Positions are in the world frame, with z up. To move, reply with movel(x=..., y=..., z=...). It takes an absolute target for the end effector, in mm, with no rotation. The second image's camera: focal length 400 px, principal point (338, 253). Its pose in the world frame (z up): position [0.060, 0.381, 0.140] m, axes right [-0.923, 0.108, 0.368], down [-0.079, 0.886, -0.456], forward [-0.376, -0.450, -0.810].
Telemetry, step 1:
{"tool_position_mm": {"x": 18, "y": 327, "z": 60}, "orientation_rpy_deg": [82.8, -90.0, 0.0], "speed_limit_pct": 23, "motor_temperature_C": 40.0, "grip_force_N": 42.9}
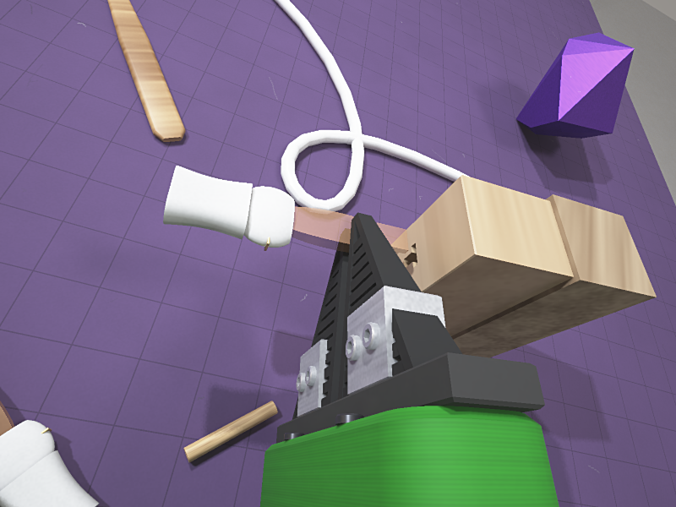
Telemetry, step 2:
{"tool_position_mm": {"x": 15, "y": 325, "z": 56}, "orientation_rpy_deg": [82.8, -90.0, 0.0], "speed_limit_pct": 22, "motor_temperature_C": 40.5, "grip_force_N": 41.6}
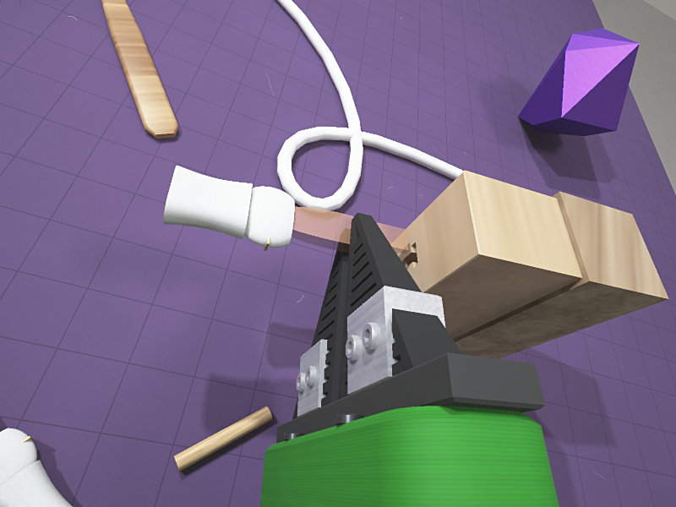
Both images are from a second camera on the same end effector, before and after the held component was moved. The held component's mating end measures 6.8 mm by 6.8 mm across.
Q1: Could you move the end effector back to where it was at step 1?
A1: movel(x=18, y=327, z=60)
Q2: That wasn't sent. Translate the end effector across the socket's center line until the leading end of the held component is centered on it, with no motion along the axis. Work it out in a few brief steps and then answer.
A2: Now at {"x": 15, "y": 325, "z": 56}
Move by {"x": 0, "y": 3, "z": -1}
x: 15 + 0 = 15
y: 325 + 3 = 328
z: 56 - 1 = 55
Answer: movel(x=15, y=328, z=55)
